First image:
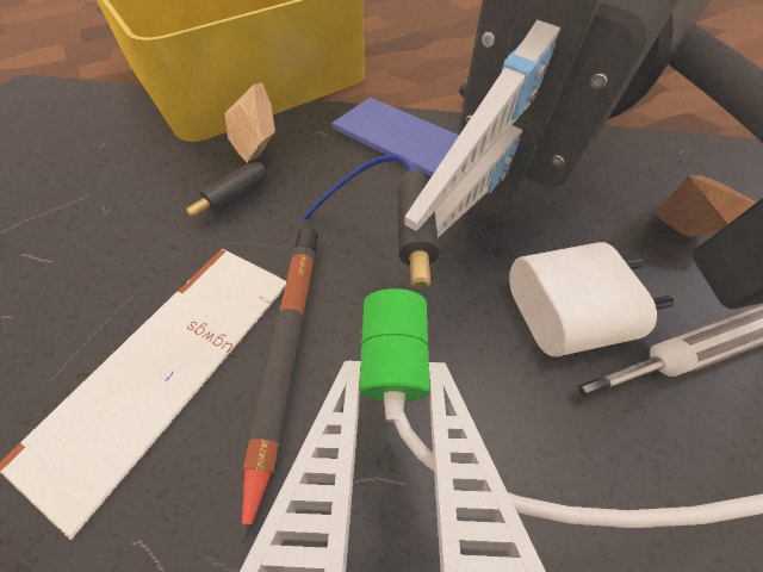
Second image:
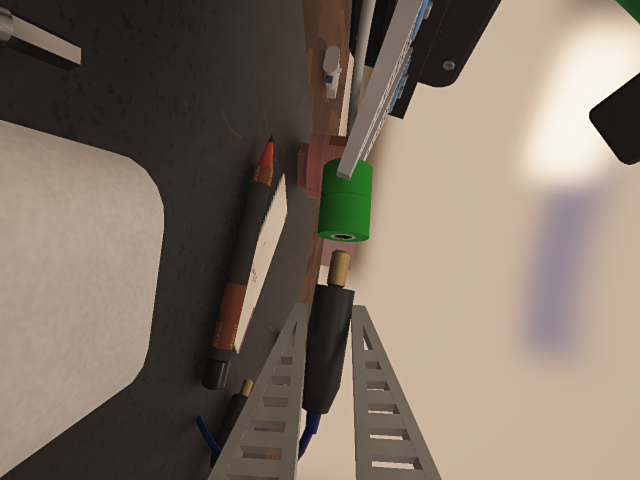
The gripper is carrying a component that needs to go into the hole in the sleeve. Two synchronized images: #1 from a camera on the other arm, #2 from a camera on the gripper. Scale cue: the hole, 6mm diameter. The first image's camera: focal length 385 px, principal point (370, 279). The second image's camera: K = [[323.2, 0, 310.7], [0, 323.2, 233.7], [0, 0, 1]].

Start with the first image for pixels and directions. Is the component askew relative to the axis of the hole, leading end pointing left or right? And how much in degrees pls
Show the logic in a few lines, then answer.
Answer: Leading end at (421, 285)
30 mm back along its center line: (415, 208)
If it were straight, that would be at (418, 202)
The difference has a component of 2.4 px left
At about 3.16 px/mm, that's 2.4 / 3.16 = 0.8 mm
Its back end leans asin(0.8 / 30) = 2° that way, so its leading end points right
=> right, 2°

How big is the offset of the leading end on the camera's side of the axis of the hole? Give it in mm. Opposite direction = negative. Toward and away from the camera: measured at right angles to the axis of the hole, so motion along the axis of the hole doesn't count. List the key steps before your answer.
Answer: The first image: leading end at (421, 285), hole at (395, 303)
The second image: leading end at (341, 251), hole at (343, 236)
Let g be the gap along the axis, d the offset away from the first image's camera, and s the offset to the right in the first image
s ≈ 7.1 mm
In the first image it looks 5.1 mm out along the axis: 0.9 g - 0.45 d + 0.02 s = 5.1
In the second image it looks -0.2 mm across the axis (right is positive): -1.0 d + 0.06 s = -0.2
Solving: g = 5.8 mm, d = 0.6 mm
=> -0.6

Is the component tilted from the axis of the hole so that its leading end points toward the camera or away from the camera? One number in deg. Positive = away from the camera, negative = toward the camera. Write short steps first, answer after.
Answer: Leading end at (421, 285)
30 mm back along its center line: (415, 208)
If it were straight, that would be at (418, 202)
The difference has a component of 5.8 px away from the camera
At about 2.09 px/mm, that's 5.8 / 2.09 = 2.8 mm
Its back end leans asin(2.8 / 30) = 5° that way, so its leading end points toward the camera
=> -5
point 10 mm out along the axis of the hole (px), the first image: (395, 272)
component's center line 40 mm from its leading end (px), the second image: (317, 390)
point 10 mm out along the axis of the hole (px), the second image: (340, 267)
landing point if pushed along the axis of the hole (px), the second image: (342, 231)
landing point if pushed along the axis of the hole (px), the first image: (421, 304)
